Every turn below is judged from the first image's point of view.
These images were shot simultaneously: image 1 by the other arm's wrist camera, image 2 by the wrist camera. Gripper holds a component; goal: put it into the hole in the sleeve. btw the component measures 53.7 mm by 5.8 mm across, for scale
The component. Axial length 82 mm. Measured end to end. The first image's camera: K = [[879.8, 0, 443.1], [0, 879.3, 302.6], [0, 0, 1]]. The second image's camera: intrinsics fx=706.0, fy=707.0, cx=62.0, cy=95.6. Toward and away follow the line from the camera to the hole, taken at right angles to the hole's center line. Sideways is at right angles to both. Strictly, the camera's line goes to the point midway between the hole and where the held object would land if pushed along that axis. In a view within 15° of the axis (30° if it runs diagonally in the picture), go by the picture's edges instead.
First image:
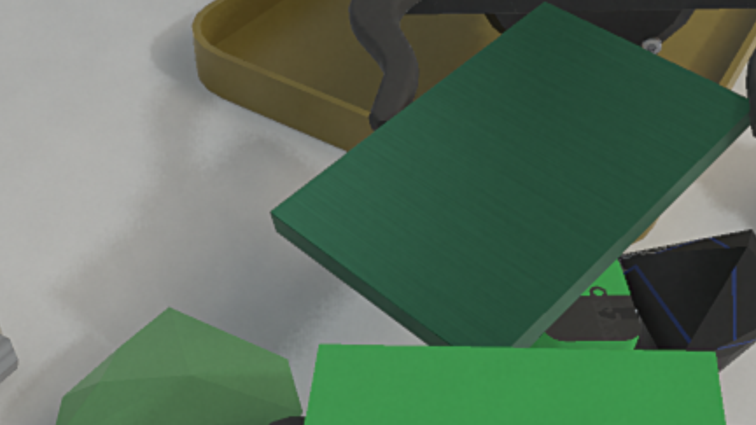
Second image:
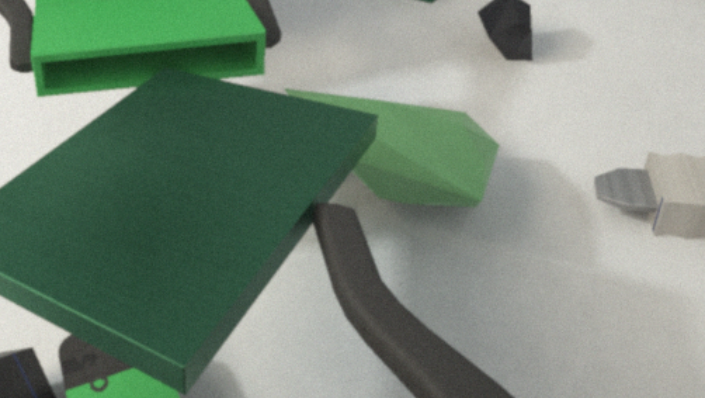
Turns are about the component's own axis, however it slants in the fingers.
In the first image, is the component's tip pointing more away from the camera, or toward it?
toward

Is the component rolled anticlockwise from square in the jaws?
no

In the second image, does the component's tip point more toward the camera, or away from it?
away
